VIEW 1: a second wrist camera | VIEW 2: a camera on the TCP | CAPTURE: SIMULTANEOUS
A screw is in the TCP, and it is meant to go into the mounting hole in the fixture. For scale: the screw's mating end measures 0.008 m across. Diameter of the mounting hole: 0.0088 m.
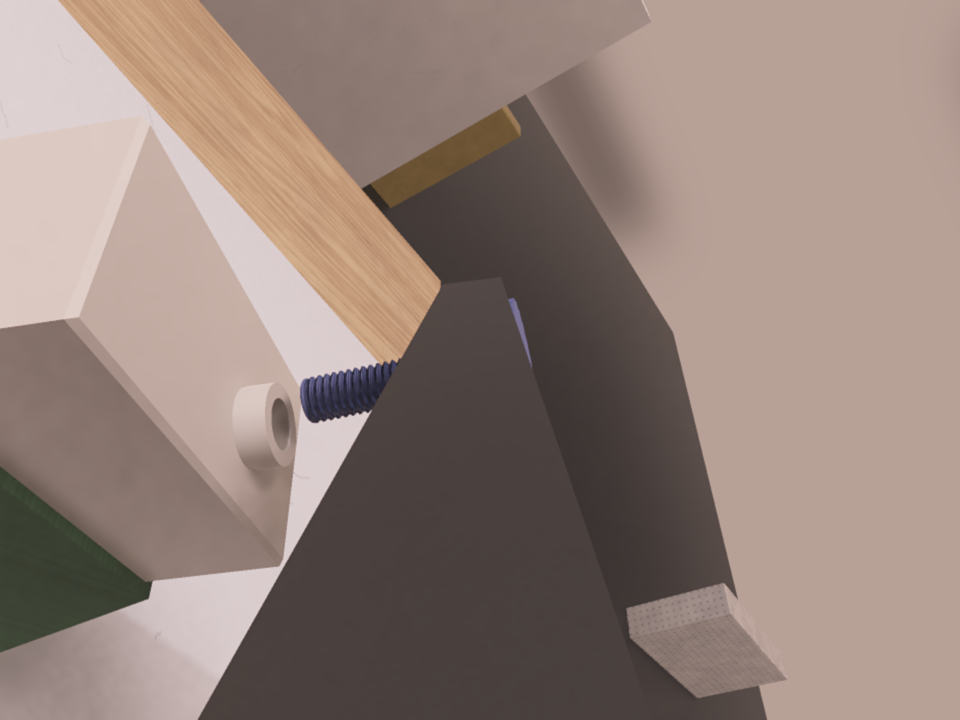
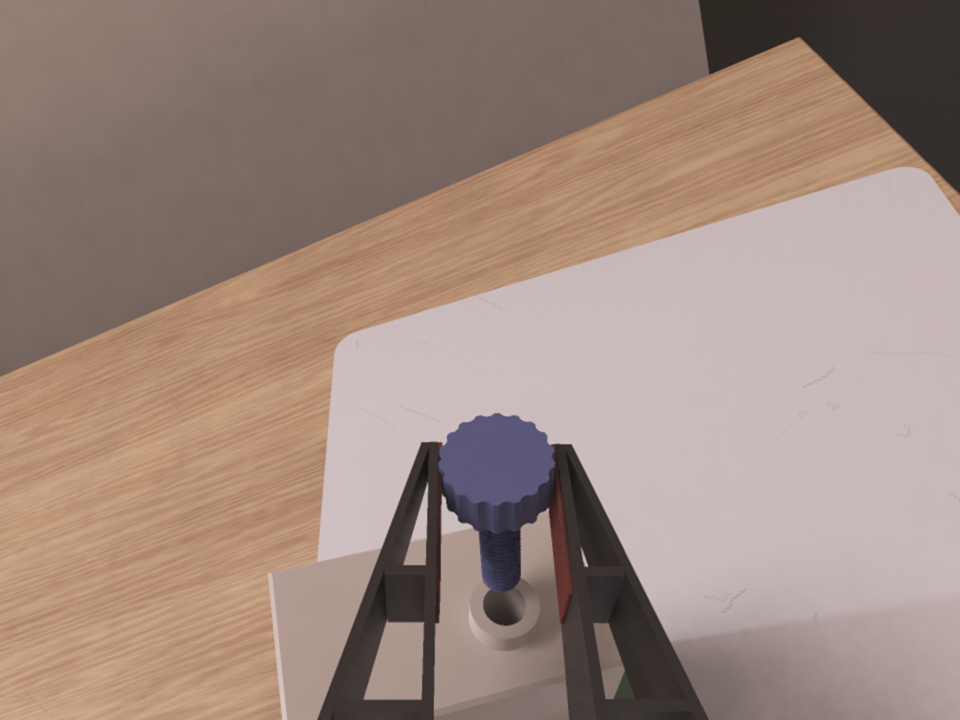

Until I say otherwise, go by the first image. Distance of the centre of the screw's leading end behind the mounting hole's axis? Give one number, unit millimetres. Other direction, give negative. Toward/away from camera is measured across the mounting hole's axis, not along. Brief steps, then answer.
The first image: leading end at (308, 401), mounting hole at (281, 424)
The second image: leading end at (501, 574), mounting hole at (504, 604)
Let g be the gap along the axis, d the offset away from the first image's camera, and s the offset downward in the first image
s ≈ -3.2 mm
In the first image it looks 4.8 mm out along the axis: 0.94 g + 0.34 d = 4.8
In the second image it looks 5.5 mm out along the axis: 0.47 g + 0.77 d - 0.43 s = 5.5
Solving: g = 4.1 mm, d = 2.9 mm
Answer: 2.9
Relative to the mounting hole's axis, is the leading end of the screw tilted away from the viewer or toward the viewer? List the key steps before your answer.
Leading end at (308, 401)
10 mm back along its center line: (365, 389)
If it were straight, that would be at (366, 393)
The difference has a component of 0.7 px toward the viewer
At about 1.43 px/mm, that's 0.7 / 1.43 = 0.5 mm
Its back end leans asin(0.5 / 10) = 3° that way, so its leading end points away from the viewer
Answer: away
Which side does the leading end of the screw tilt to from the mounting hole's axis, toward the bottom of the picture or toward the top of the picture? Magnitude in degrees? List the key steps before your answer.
Leading end at (308, 401)
10 mm back along its center line: (365, 389)
If it were straight, that would be at (366, 393)
The difference has a component of 4.0 px toward the top of the picture
At about 6.01 px/mm, that's 4.0 / 6.01 = 0.7 mm
Its back end leans asin(0.7 / 10) = 4° that way, so its leading end points toward the bottom of the picture
Answer: down, 4°
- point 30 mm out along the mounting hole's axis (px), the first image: (461, 400)
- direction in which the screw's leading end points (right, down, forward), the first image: [-0.97, 0.20, 0.13]
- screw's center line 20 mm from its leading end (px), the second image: (499, 516)
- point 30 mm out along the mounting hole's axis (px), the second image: (516, 518)
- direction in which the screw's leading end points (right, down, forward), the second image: [0.04, 0.72, 0.70]
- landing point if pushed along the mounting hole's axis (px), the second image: (500, 585)
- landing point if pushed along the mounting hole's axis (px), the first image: (284, 404)
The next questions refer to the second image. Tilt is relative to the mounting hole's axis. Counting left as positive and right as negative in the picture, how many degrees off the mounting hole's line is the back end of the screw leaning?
5°
